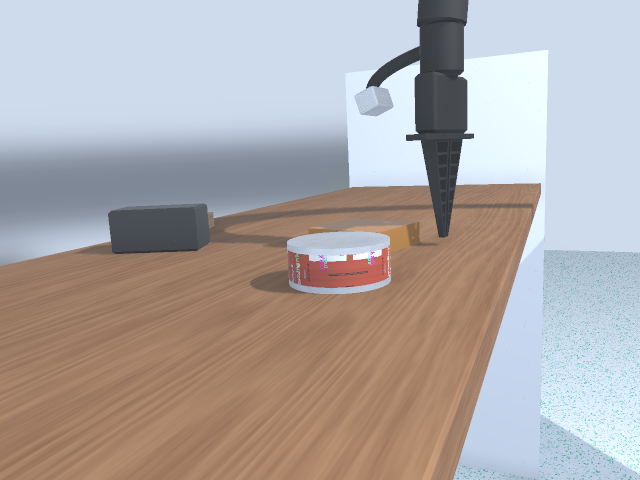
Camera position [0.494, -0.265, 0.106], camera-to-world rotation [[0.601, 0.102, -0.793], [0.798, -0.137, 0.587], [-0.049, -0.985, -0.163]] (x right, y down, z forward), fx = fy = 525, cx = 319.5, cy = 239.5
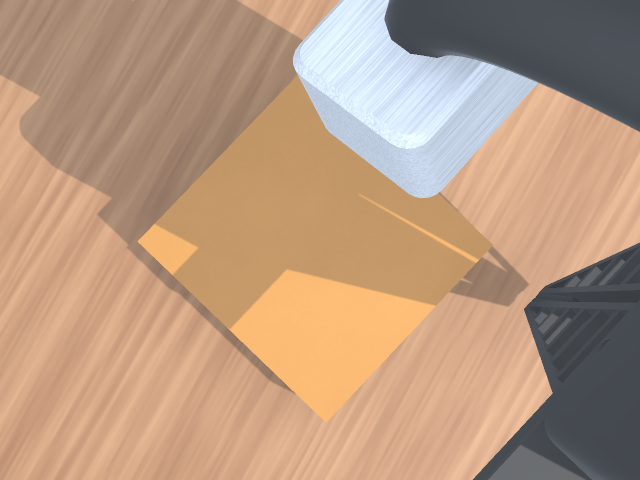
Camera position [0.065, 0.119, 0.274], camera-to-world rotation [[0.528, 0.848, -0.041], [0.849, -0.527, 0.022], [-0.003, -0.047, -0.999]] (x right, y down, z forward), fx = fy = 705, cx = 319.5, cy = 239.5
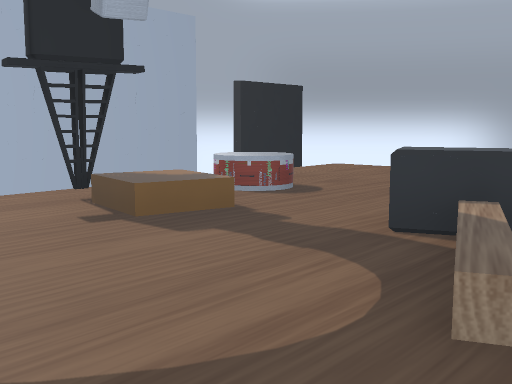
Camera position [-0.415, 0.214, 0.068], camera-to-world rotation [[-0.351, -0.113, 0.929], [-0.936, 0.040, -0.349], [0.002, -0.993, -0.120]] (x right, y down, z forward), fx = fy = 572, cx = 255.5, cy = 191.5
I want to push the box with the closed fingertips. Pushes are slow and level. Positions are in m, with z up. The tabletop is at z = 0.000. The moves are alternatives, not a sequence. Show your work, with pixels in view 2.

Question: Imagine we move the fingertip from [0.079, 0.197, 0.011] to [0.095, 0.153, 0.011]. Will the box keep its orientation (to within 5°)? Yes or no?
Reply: Center of mass: [315, 244]
Path: [519, 191] to [443, 292]
Looking along the push, its line passes 0.048 m left of the center of mass.
Pushing on the left turns it clockwise.
Answer: No

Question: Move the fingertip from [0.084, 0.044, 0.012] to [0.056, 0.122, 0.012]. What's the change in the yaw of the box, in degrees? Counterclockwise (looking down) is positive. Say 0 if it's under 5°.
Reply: Center of mass: [315, 244]
Path: [174, 423] to [315, 247]
The line of the push goes through the center of mass.
That leaves almost no lever to turn it.
Answer: 0

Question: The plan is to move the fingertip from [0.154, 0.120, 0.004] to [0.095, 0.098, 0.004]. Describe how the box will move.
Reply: Center of mass: [315, 244]
Path: [449, 470] to [318, 367]
Looking along the push, its line passes 0.036 m left of the center of mass.
Pushing on the left turns it clockwise.
Answer: It slides, and turns clockwise by about 10° (seen from above).

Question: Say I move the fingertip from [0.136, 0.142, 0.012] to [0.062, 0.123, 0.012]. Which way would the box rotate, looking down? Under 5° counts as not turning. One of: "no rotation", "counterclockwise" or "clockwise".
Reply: Center of mass: [315, 244]
Path: [476, 403] to [326, 260]
Looking along the push, its line passes 0.001 m left of the center of mass.
That leaves almost no lever to turn it.
Answer: no rotation
